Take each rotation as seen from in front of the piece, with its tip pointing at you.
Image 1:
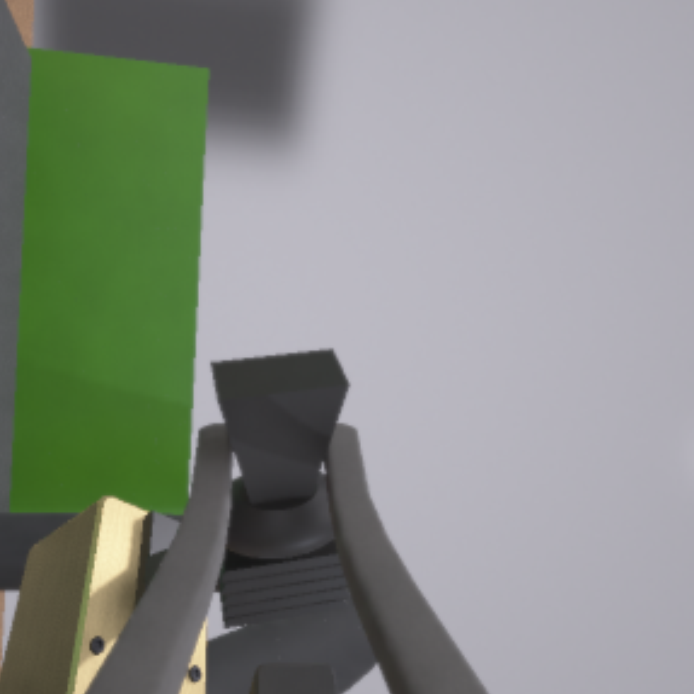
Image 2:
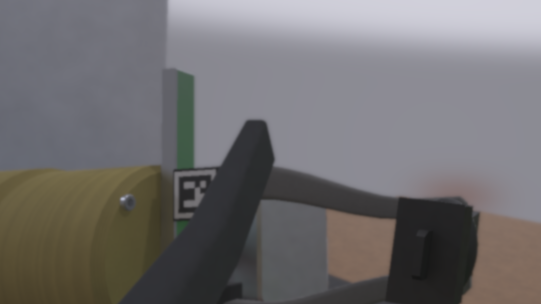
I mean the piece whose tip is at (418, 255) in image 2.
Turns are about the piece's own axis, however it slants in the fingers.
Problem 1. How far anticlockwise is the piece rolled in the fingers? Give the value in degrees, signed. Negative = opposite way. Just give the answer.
-10
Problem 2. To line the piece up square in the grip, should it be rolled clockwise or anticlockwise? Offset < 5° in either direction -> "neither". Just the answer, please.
anticlockwise
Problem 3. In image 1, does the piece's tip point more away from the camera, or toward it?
away
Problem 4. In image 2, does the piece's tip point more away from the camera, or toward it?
toward
